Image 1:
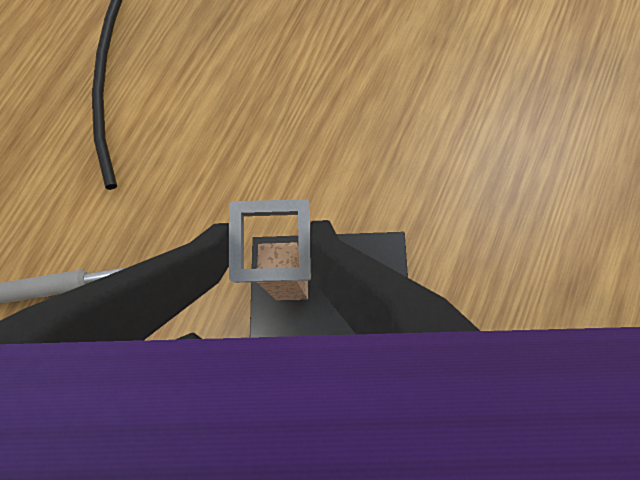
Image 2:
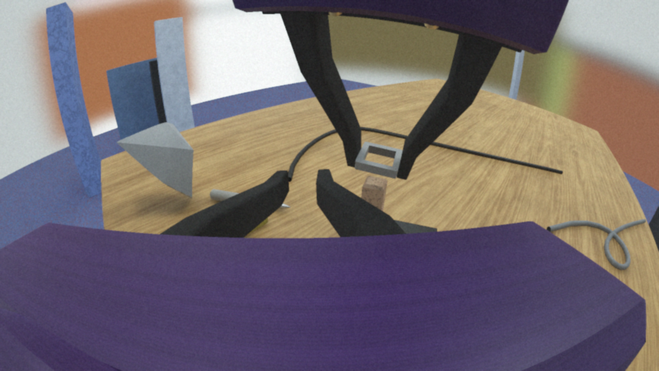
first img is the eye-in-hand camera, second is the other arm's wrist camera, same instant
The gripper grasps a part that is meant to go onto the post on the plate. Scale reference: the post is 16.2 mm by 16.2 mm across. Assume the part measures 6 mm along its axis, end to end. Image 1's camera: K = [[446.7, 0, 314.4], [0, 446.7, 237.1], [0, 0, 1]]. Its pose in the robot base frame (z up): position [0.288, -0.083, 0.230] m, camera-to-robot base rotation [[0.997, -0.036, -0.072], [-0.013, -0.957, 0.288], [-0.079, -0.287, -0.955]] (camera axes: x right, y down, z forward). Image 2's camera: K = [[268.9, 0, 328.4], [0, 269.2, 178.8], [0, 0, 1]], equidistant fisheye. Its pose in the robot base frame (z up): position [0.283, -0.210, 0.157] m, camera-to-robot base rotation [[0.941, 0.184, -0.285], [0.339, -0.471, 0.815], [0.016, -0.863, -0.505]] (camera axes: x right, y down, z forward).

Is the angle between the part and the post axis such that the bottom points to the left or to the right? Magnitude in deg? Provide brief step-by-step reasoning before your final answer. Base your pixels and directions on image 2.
Bottom at (378, 162)
10 mm back along its center line: (380, 151)
If it were straight, that would be at (380, 150)
The difference has a component of 0.7 px to the right
At about 1.41 px/mm, that's 0.7 / 1.41 = 0.5 mm
Its back end leans asin(0.5 / 10) = 3° that way, so its bottom points to the left
=> 3 degrees left
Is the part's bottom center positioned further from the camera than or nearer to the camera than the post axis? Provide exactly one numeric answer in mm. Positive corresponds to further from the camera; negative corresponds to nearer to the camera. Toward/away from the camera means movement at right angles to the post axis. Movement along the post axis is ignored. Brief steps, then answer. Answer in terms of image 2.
Image 2: bottom at (378, 162), post at (375, 181)
Image 1: bottom at (271, 242), post at (276, 261)
Let g be the gap along the axis, d the offset away from image 2's camera, and s the offset to the right in image 2
s ≈ 0.8 mm
In image 2 it looks 13.4 mm out along the axis: 0.87 g + 0.5 d = 13.4
In image 1 it looks 6.8 mm out along the axis: 0.29 g + 0.86 d - 0.42 s = 6.8
Solving: g = 13.2 mm, d = 3.9 mm
=> 3.9
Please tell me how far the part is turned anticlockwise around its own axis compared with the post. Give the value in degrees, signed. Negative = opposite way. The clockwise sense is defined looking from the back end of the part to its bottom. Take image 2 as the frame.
1
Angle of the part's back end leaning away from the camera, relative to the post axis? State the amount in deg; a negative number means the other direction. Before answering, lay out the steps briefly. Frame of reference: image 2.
Bottom at (378, 162)
10 mm back along its center line: (380, 151)
If it were straight, that would be at (380, 150)
The difference has a component of 0.7 px nearer to the camera
At about 0.57 px/mm, that's 0.7 / 0.57 = 1.2 mm
Its back end leans asin(1.2 / 10) = 7° that way, so its bottom points further from the camera
=> -7
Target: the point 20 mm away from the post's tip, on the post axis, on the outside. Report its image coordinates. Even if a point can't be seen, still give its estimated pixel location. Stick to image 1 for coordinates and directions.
(267, 248)
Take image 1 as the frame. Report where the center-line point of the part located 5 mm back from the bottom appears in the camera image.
(270, 240)
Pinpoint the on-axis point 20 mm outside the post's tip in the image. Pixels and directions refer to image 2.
(378, 156)
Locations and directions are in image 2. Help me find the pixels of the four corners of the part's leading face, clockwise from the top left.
(363, 148), (401, 157), (395, 179), (354, 169)
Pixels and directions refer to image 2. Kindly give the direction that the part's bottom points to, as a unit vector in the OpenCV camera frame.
[-0.04, 0.79, 0.62]
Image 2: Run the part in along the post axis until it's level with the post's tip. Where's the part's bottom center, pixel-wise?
(377, 178)
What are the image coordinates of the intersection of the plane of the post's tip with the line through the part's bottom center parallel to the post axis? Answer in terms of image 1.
(277, 251)
